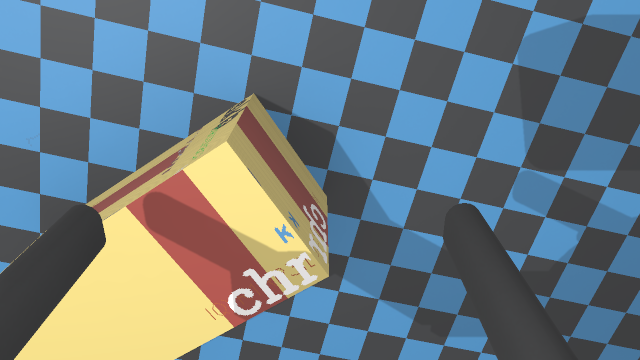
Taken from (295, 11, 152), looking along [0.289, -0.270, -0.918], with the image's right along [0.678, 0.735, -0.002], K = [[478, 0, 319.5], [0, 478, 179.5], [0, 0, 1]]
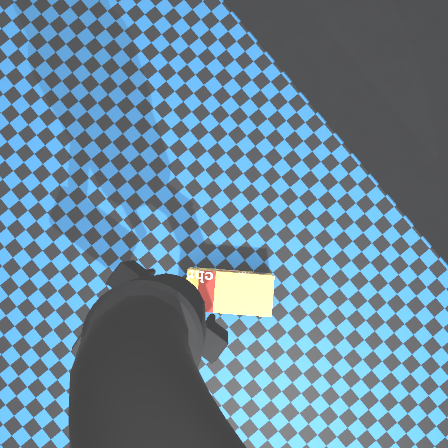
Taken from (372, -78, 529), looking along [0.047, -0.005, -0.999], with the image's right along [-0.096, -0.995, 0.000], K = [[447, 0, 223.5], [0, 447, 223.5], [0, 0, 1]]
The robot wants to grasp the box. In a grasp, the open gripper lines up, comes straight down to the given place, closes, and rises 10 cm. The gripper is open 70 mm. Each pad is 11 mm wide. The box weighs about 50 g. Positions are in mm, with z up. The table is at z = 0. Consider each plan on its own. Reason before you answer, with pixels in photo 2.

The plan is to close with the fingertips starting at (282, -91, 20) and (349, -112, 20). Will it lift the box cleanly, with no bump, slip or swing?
Open fingertips: (243, 322) and (255, 261)
Their height above the table: 20 mm
Way in: clear.
The fingers overlap it by 29 mm from their tips.
Width at the pads: 44 mm
Once gripped, the pads press on it about 5° from head-on.
Weight: about 50 g
Center of mass: (229, 290), 23 mm horizontally from the middle of where it's gripped
The pads can hold that.
Answer: Yes

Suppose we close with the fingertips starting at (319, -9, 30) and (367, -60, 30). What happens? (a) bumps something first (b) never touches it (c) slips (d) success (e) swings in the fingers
Open fingertips: (166, 297) and (208, 250)
Their height above the table: 30 mm
Way in: clear.
The fingers overlap it by 18 mm from their tips.
They meet a corner or a slope.
That's too steep for friction to hold.
Answer: c

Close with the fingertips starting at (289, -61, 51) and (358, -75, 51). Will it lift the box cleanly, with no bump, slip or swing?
Open fingertips: (215, 324) and (222, 258)
Their height above the table: 51 mm
Way in: clear.
Between the pads: nothing. They close 2 mm short of it.
Answer: No

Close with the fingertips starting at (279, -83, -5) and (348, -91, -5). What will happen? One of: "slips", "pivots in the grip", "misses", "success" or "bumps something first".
Open fingertips: (235, 322) and (236, 263)
Their height above the table: -5 mm
Way in: a finger hits the table at (240, 260).
Answer: bumps something first

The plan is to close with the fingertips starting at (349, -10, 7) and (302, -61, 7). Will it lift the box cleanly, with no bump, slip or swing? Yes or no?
Open fingertips: (167, 270) and (215, 306)
Their height above the table: 7 mm
Way in: a finger hits the box at (220, 312).
Answer: No

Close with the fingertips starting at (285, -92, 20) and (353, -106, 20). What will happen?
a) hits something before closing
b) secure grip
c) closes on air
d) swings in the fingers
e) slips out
Open fingertips: (243, 320) and (250, 258)
Their height above the table: 20 mm
Way in: clear.
The fingers overlap it by 28 mm from their tips.
Width at the pads: 43 mm
Once gripped, the pads press on it head-on.
Weight: about 50 g
Center of mass: (229, 290), 20 mm horizontally from the middle of where it's gripped
The pads can hold that.
Answer: b
